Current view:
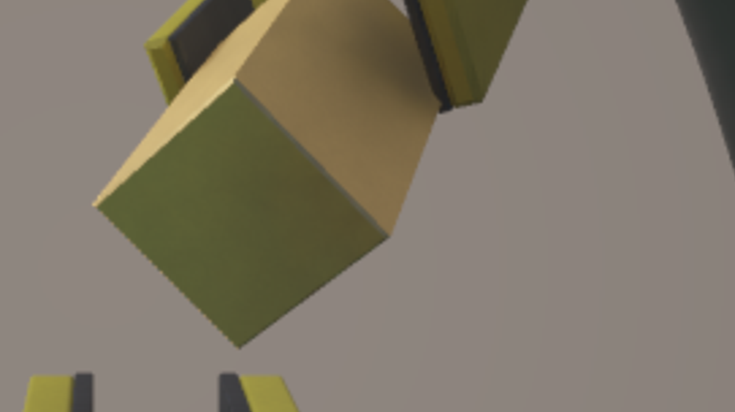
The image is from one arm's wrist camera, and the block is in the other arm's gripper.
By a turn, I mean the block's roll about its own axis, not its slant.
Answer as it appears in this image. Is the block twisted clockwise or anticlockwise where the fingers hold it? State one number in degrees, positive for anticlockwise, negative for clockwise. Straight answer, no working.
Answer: 26
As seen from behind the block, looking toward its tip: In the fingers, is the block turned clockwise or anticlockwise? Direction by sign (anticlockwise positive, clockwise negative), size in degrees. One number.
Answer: -26
